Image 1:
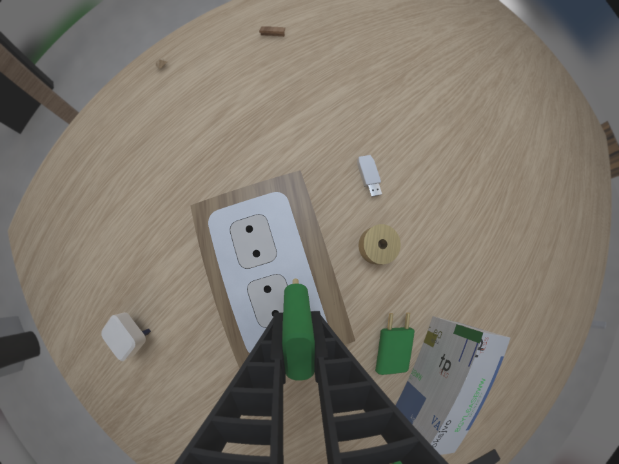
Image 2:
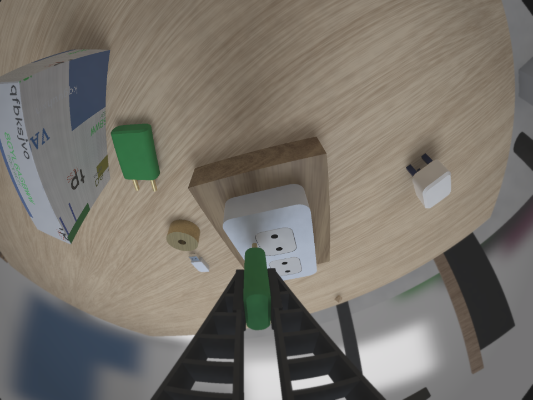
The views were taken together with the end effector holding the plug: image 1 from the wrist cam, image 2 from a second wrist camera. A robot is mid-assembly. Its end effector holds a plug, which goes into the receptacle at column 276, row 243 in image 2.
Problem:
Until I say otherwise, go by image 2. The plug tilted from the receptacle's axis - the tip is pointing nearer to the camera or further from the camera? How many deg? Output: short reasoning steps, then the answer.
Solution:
If it were straight, the plug would be seen about 59° from end-on
It's seen about 33° from end-on
Its tail end leans 59 - 33 = 26° nearer to the camera, so its tip points further from the camera
Answer: Further, 26 deg
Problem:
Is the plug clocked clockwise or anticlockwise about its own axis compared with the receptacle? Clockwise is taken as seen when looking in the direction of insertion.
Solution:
Clockwise
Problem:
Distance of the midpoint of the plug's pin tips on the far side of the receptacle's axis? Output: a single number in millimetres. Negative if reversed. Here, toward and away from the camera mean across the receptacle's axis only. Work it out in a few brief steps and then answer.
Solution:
Tip at [255, 254], receptacle at [276, 243]
Gap along the axis ≈ 6.0 mm
Pushed straight in, it lands at [254, 248]
Its miss has a component of 3.8 px further from the camera
Scale that way ≈ 0.67 px/mm
Offset = 3.8 / 0.67 = 5.7 mm
Answer: 5.7
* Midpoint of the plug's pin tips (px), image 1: [296, 292]
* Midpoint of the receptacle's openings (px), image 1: [271, 301]
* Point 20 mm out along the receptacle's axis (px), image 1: [268, 306]
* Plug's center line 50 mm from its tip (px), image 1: [298, 342]
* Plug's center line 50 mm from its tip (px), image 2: [257, 298]
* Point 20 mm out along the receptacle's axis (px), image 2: [279, 264]
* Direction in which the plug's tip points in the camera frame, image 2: [-0.05, -0.31, 0.95]
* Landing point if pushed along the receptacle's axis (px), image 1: [295, 291]
